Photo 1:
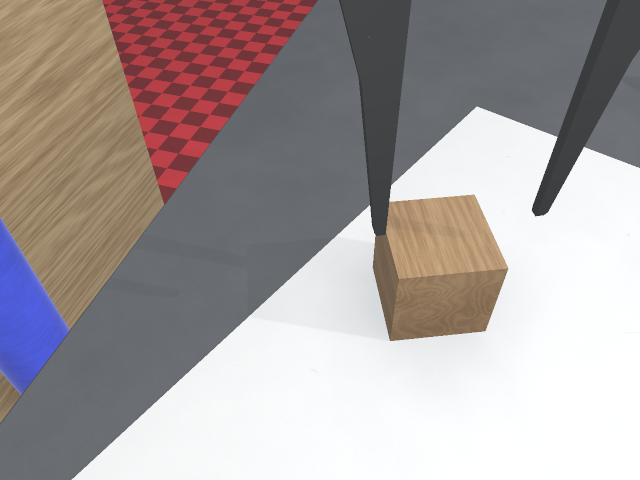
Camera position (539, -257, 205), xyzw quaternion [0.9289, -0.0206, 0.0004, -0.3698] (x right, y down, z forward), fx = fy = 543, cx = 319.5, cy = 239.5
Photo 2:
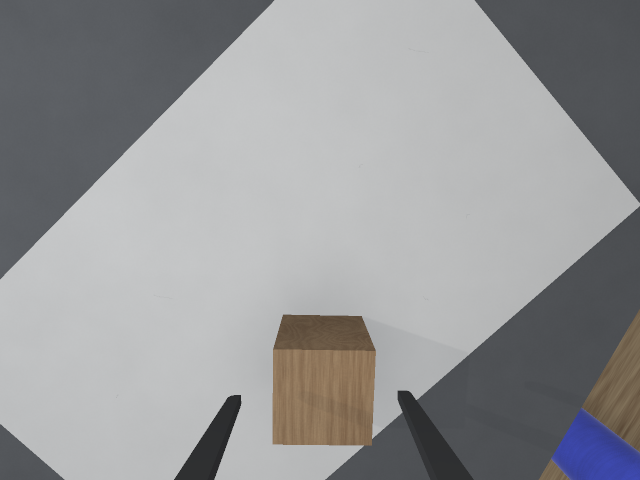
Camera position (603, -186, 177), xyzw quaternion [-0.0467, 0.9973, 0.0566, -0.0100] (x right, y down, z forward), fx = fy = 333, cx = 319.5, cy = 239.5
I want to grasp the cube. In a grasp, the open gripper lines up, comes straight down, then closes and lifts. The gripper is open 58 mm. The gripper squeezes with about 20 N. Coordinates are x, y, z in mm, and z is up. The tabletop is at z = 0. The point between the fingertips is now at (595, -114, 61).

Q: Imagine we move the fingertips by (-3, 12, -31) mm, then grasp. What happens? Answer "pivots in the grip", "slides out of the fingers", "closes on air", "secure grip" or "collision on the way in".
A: secure grip
